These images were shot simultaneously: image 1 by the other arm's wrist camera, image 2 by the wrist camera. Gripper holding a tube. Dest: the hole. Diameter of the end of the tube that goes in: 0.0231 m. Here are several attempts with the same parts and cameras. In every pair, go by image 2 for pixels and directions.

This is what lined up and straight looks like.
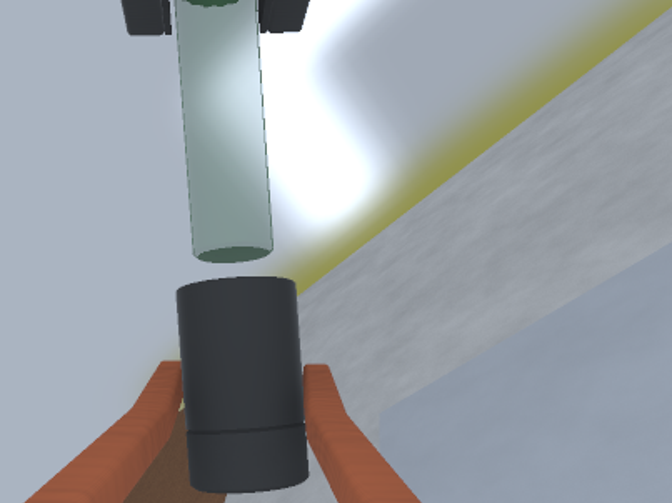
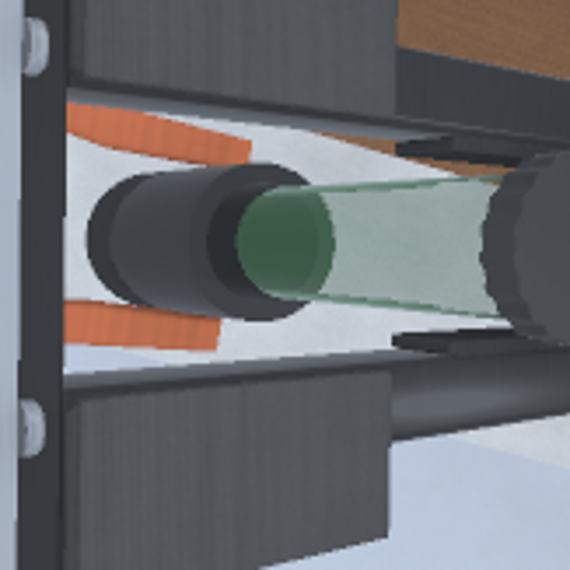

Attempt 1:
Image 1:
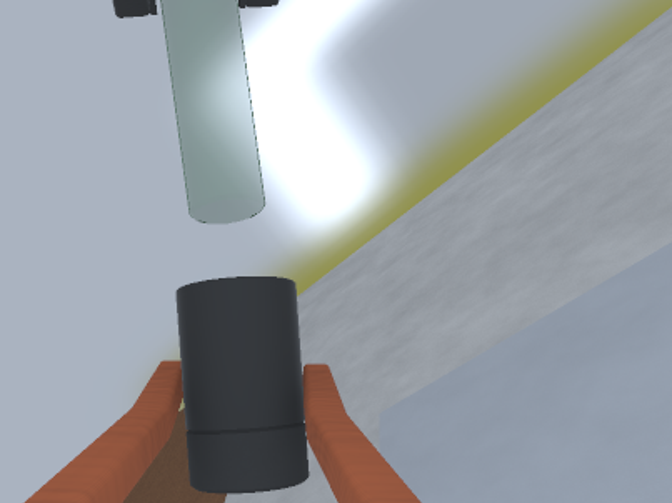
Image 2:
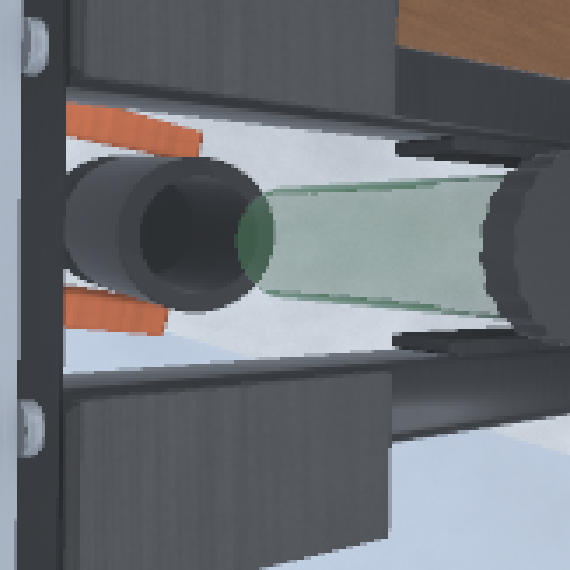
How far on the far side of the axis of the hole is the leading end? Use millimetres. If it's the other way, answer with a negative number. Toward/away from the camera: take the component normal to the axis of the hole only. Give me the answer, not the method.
8
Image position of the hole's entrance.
[201, 235]
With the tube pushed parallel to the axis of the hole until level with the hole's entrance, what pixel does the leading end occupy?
[238, 235]

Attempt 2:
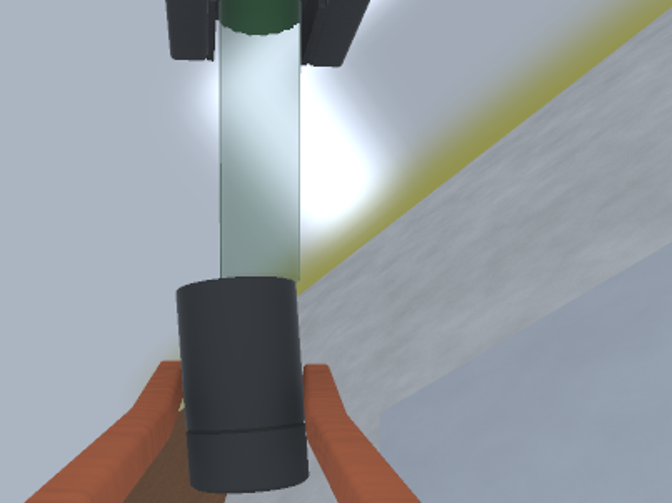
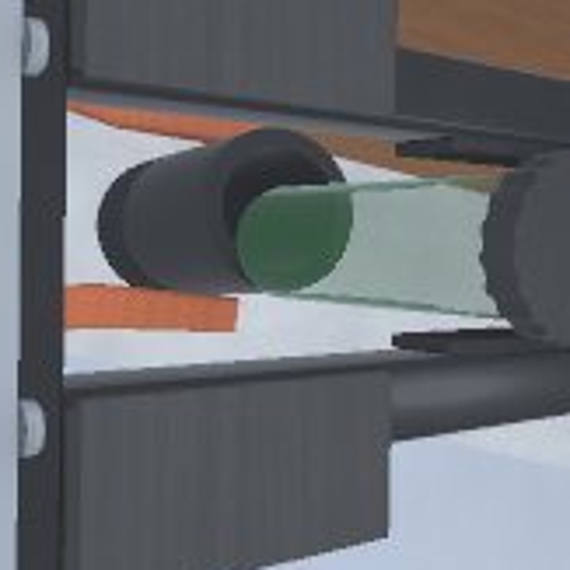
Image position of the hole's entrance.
[282, 209]
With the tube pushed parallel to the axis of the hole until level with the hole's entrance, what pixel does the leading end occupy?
[285, 243]

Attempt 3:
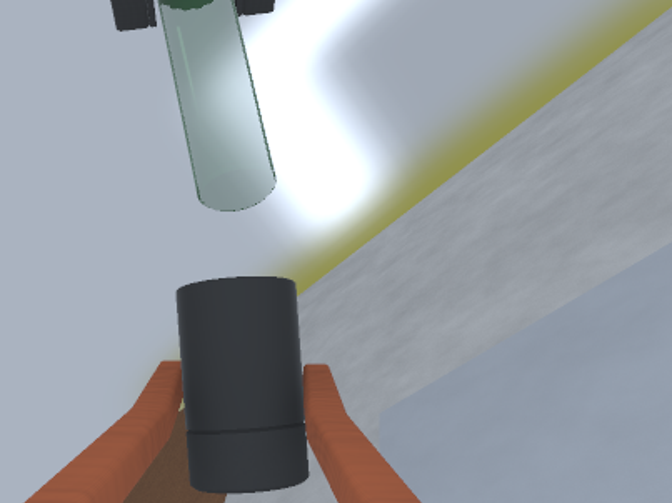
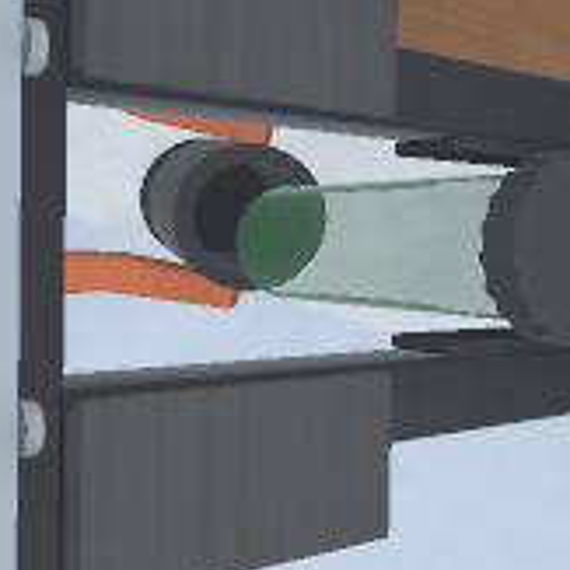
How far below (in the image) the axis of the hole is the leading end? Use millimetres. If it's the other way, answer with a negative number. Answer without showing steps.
3
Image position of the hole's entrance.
[253, 218]
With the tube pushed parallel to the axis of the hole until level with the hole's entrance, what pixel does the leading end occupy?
[256, 229]
